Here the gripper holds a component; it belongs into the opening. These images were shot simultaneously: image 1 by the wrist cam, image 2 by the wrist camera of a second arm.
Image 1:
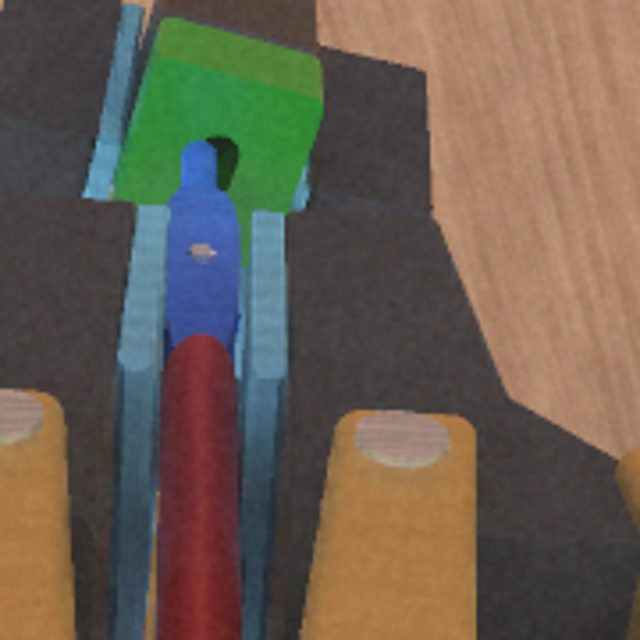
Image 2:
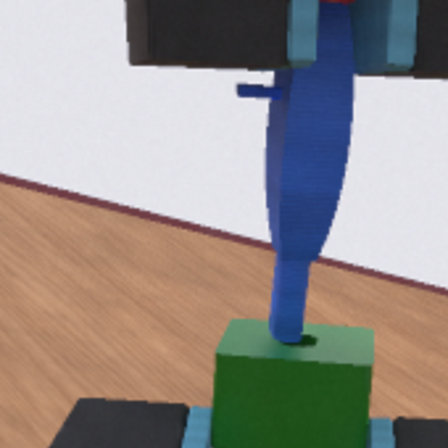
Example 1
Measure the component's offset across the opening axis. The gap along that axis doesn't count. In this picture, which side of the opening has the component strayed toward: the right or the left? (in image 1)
It has strayed toward the left.

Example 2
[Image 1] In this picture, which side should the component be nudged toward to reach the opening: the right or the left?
It should be nudged toward the right.

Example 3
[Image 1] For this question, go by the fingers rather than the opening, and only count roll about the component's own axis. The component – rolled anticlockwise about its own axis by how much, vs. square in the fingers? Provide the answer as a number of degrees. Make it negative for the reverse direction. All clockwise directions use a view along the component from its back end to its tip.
0.1

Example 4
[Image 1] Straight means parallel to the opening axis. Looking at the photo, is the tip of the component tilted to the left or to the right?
To the left.

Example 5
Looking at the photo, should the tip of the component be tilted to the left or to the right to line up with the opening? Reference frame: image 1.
To the right.

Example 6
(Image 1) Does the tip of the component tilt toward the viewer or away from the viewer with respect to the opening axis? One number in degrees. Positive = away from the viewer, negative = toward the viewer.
-5.4

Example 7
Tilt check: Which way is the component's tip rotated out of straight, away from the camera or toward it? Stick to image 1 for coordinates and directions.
The tip is rotated 5.4° toward the camera.

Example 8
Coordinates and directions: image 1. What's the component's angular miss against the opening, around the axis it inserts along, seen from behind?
13.5 degrees counterclockwise

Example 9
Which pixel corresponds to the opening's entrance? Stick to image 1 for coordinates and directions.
(214, 167)

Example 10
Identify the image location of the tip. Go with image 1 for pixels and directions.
(198, 166)

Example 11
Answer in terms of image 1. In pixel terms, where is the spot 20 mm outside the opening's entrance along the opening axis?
(209, 298)

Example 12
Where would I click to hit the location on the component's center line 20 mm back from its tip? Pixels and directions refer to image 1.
(198, 321)

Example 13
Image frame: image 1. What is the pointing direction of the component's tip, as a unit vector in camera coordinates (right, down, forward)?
[0.01, -0.59, 0.80]

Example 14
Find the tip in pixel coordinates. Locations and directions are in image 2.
(284, 334)

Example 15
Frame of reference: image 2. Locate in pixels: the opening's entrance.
(298, 340)

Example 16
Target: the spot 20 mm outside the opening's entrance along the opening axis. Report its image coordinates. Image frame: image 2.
(315, 100)

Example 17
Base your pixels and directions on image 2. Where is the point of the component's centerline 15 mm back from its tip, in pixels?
(304, 159)

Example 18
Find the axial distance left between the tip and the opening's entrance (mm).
0.4

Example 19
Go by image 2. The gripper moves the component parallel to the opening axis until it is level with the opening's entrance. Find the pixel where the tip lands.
(284, 339)

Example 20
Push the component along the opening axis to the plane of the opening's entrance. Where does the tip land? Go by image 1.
(198, 163)
